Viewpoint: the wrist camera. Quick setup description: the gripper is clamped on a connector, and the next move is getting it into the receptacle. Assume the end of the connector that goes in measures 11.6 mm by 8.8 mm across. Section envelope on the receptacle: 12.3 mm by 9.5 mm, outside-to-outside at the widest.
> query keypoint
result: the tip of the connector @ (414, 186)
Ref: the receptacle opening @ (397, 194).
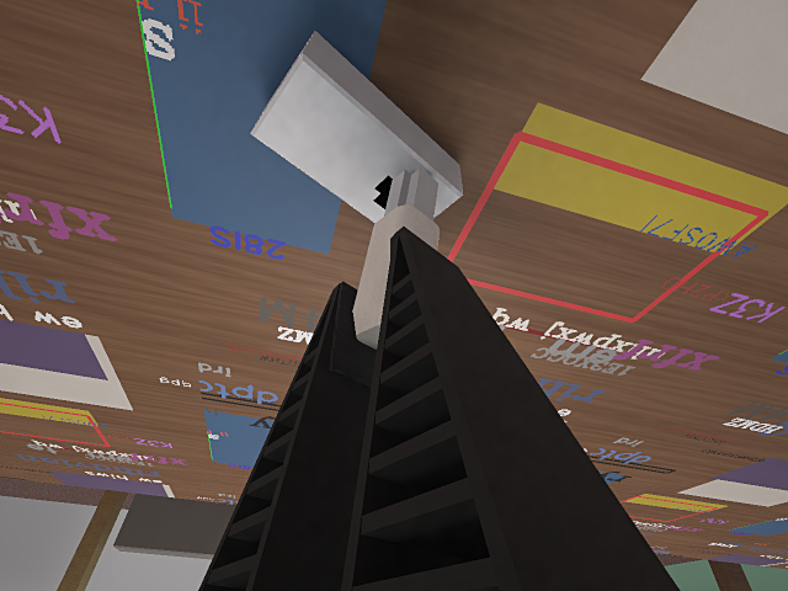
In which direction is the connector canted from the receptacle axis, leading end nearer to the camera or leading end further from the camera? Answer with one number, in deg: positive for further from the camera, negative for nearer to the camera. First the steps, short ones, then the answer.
If it were straight, the connector would be seen about 33° from end-on
It's seen about 41° from end-on
Its tail end leans 41 - 33 = 8° further from the camera, so its leading end points nearer to the camera
Answer: -8
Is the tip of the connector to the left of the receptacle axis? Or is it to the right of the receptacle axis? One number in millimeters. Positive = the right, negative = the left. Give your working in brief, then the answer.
Leading end at (414, 186), receptacle at (397, 194)
Gap along the axis ≈ 2.0 mm
Pushed straight in, it lands at (414, 182)
Its miss has a component of 16.4 px to the right
Scale that way ≈ 3.68 px/mm
Offset = 16.4 / 3.68 = 4.5 mm
Answer: 4.5
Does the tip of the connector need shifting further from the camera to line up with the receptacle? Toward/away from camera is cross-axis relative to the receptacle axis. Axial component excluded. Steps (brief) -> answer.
Leading end at (414, 186), receptacle at (397, 194)
Gap along the axis ≈ 2.0 mm
Pushed straight in, it lands at (414, 182)
Its miss has a component of 12.9 px nearer to the camera
Scale that way ≈ 3.17 px/mm
Offset = 12.9 / 3.17 = 4.1 mm
Answer: Yes
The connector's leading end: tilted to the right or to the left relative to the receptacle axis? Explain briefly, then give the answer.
Leading end at (414, 186)
10 mm back along its center line: (409, 213)
If it were straight, that would be at (413, 209)
The difference has a component of 4.3 px to the left
At about 4.01 px/mm, that's 4.3 / 4.01 = 1.1 mm
Its tail end leans asin(1.1 / 10) = 6° that way, so its leading end points to the right
Answer: Right
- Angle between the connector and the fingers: 14°
